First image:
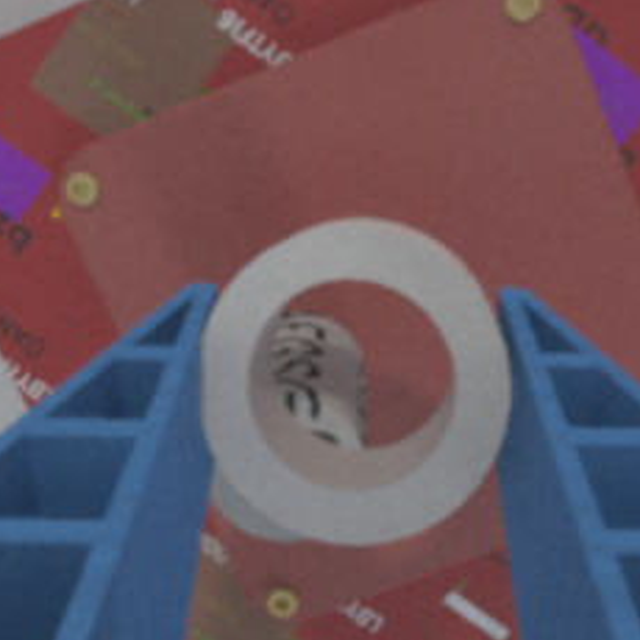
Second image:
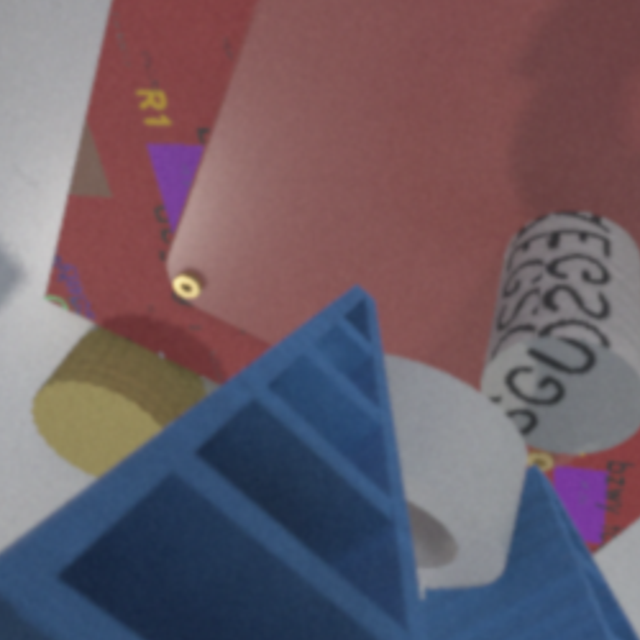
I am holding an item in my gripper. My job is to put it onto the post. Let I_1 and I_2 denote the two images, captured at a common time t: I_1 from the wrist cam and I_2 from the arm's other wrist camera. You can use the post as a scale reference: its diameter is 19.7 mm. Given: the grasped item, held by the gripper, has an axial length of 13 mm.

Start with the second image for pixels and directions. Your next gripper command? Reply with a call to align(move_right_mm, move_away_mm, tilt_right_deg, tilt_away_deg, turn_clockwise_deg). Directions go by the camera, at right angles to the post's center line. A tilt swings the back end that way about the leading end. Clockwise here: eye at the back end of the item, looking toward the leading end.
align(18.3, -5.2, 5, -11, 0)
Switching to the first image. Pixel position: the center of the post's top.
(284, 467)
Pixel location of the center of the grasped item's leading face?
(361, 356)
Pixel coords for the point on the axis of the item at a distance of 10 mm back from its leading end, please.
(353, 378)
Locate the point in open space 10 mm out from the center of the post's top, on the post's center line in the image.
(275, 517)
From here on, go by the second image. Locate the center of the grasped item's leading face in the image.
(402, 427)
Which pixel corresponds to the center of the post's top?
(562, 398)
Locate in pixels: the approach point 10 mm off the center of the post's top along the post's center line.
(557, 465)
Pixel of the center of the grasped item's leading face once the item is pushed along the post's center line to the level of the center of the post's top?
(410, 397)
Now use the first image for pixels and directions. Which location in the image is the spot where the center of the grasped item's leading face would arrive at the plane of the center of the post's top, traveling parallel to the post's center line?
(361, 338)
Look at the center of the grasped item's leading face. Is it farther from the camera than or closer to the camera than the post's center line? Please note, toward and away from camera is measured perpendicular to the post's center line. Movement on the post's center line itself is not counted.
closer
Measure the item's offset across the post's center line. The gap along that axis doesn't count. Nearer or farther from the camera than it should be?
nearer
